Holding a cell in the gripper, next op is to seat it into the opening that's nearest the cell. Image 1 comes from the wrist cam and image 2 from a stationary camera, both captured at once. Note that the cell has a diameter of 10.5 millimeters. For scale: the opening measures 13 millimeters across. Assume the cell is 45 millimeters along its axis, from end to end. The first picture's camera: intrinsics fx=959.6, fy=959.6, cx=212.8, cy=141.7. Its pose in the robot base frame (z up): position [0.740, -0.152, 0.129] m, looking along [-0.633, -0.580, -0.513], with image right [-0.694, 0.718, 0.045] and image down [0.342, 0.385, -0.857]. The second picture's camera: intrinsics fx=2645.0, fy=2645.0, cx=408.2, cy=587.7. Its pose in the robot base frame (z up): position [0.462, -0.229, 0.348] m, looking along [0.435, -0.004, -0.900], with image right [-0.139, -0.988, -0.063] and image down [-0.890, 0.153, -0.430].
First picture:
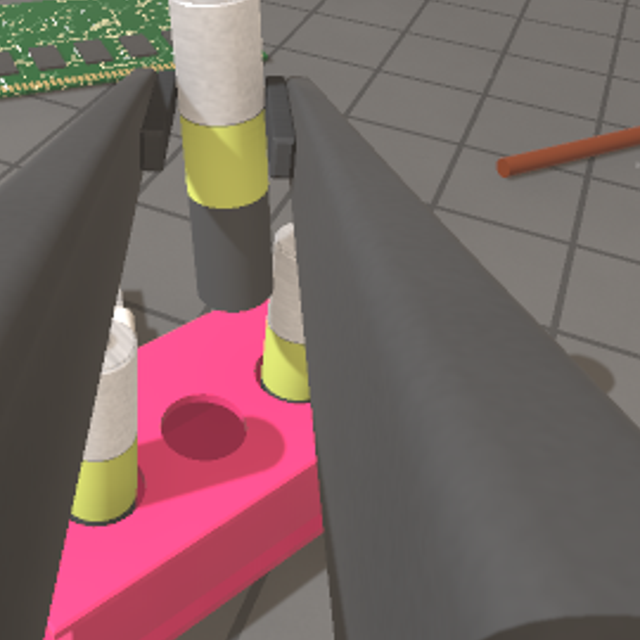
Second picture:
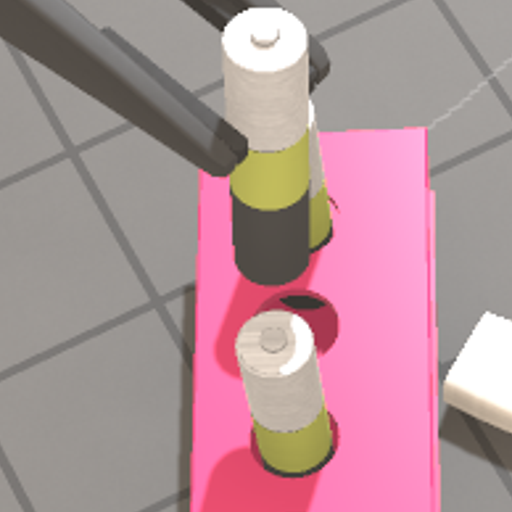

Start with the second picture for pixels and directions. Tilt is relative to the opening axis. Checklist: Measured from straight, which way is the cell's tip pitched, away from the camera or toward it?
The tip is pitched 3° toward the camera.

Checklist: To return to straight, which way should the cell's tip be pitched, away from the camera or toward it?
The tip should be pitched 3° away from the camera.

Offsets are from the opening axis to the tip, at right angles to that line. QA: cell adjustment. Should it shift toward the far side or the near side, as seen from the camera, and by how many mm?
Far side, 3.6 mm

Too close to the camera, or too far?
Too close.

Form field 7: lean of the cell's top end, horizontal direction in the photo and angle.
Right, 6°

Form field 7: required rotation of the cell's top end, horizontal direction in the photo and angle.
Left, 6°

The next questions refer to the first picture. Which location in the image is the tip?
[235, 289]

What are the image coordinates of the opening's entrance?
[203, 426]

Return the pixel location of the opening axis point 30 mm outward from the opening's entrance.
[212, 266]

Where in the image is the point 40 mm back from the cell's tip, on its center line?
[215, 19]

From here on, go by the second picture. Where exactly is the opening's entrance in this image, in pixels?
[295, 326]

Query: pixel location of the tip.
[272, 257]

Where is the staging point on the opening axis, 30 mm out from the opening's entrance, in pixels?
[272, 211]

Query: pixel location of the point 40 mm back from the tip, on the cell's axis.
[265, 59]

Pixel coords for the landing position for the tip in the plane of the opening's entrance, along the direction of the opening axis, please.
[290, 349]

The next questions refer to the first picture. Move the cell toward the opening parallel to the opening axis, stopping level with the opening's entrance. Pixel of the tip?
[226, 417]
